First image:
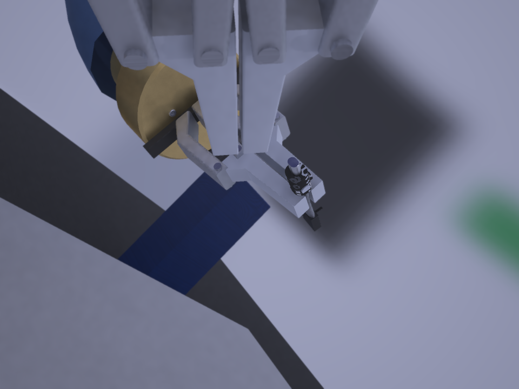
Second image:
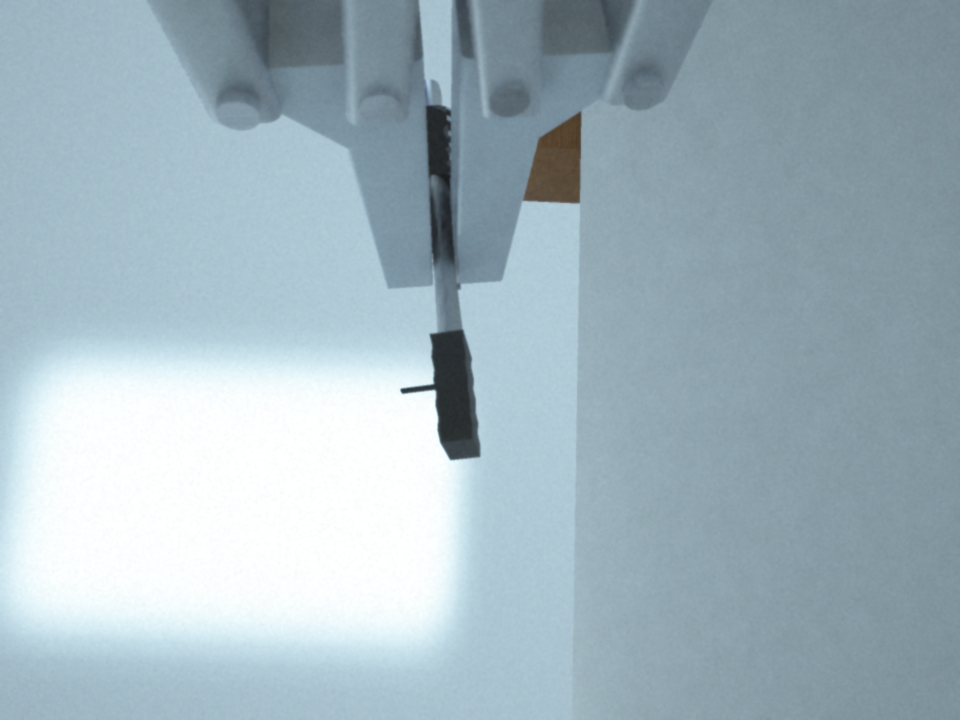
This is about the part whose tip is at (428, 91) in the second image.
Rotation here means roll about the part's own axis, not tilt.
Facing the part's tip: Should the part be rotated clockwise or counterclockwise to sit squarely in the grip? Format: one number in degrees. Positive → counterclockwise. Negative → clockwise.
8

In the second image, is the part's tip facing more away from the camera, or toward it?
away
